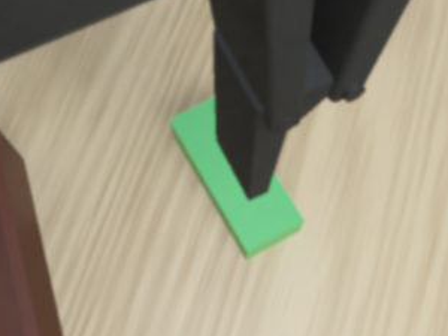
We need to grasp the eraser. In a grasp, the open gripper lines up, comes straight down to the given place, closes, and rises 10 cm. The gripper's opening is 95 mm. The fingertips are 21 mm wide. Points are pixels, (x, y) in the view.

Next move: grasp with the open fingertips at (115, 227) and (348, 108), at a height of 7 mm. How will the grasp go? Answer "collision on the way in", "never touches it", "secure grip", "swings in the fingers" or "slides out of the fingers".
secure grip
